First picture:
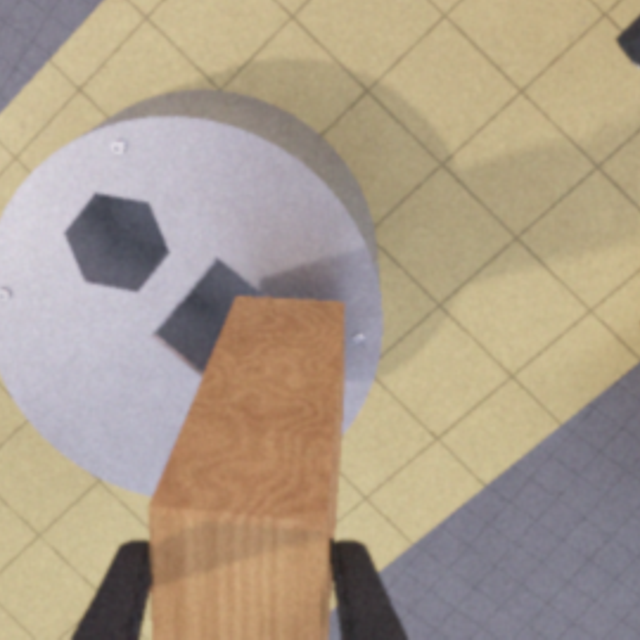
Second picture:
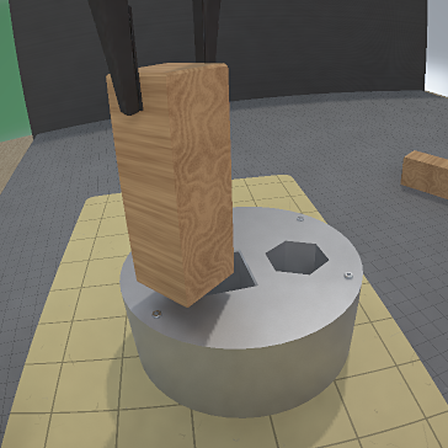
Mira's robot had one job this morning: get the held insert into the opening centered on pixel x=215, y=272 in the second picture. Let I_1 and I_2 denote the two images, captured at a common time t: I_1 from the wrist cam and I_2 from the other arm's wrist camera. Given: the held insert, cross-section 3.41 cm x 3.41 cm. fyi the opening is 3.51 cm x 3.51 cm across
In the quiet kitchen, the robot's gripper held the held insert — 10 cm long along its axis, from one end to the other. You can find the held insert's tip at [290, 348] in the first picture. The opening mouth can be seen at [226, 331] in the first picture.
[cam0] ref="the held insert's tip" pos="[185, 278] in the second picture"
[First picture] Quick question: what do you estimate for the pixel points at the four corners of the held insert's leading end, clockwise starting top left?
[240, 298], [341, 303], [340, 400], [241, 392]
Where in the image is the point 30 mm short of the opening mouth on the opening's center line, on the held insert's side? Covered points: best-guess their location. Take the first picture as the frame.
[210, 380]
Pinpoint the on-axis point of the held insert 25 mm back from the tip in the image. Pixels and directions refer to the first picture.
[281, 390]
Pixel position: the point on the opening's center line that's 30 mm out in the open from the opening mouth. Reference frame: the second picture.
[210, 222]
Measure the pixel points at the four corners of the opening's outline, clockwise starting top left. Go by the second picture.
[178, 260], [238, 250], [256, 284], [188, 297]
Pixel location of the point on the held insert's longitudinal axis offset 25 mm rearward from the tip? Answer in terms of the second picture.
[180, 234]
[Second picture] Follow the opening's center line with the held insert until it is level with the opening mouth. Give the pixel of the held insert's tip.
[187, 293]
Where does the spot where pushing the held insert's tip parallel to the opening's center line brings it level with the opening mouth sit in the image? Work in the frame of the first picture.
[292, 335]
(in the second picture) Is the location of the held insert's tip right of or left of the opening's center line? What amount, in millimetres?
15.6 mm left
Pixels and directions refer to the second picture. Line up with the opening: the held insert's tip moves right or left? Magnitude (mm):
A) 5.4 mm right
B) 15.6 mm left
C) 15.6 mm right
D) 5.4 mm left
C
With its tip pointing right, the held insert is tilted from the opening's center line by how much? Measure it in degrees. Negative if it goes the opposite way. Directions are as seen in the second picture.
-1.7
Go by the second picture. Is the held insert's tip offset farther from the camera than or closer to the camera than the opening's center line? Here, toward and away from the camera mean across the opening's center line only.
closer
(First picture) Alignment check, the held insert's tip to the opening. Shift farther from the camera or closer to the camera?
farther
